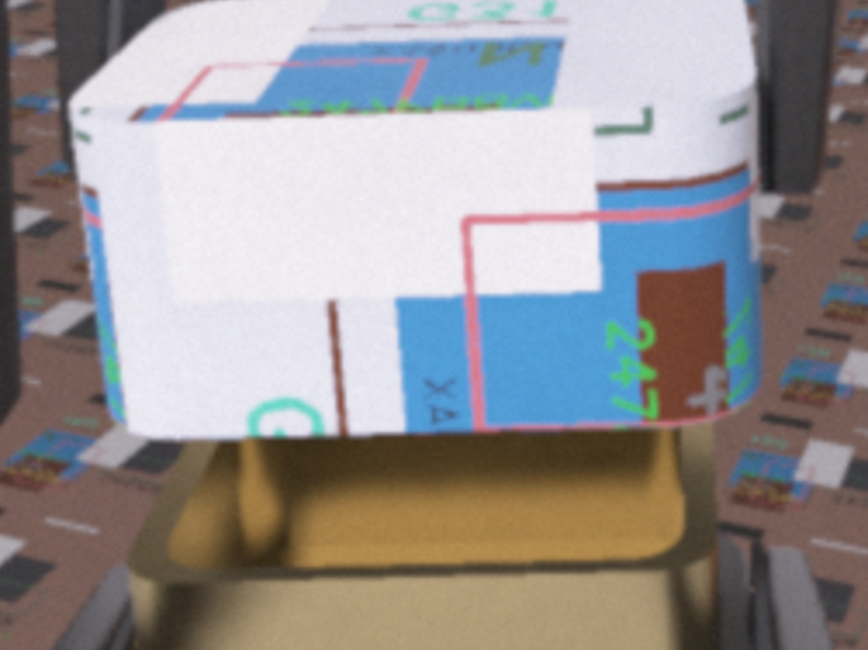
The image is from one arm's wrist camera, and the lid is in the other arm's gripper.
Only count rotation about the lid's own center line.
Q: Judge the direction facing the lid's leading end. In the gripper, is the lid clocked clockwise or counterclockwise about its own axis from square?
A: Clockwise
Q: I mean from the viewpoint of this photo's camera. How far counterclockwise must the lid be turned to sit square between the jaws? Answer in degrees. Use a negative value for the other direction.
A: -8.4
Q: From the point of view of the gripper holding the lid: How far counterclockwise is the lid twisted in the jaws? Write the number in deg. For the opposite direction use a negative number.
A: 8.4
